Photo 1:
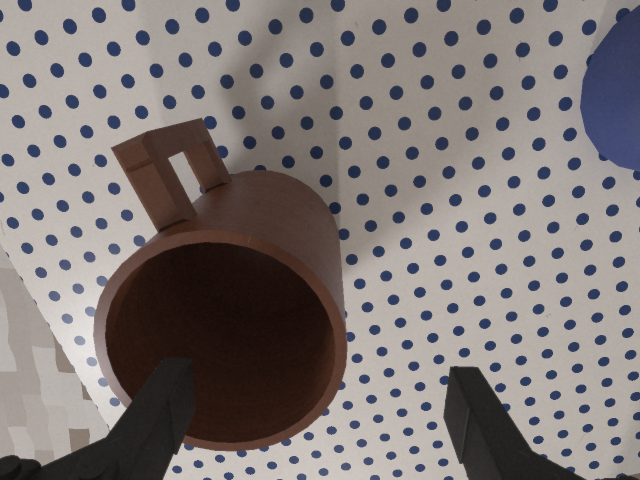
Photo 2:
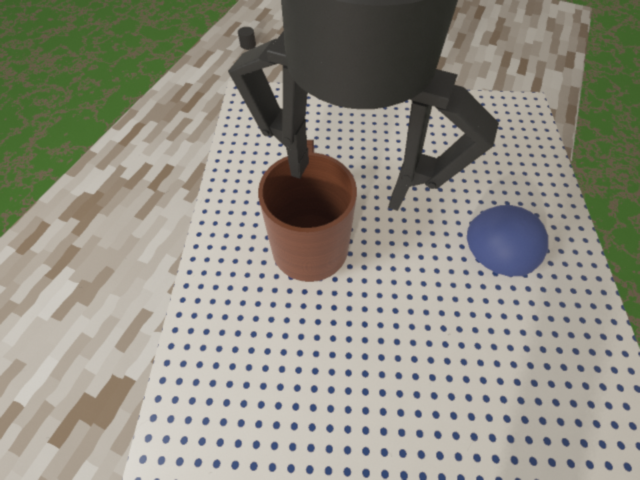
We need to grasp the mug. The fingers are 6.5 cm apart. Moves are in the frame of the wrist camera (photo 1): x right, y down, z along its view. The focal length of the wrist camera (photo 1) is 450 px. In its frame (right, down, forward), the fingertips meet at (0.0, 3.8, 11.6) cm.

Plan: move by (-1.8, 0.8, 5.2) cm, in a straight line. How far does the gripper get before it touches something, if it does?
About 4.1 cm

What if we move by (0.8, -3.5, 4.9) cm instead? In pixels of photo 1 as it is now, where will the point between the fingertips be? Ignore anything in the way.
(341, 247)
